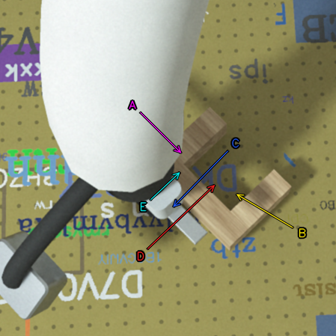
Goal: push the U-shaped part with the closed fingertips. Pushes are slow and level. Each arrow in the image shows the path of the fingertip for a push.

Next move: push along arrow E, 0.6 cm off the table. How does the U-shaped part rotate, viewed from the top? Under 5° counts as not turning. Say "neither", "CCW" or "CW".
CW
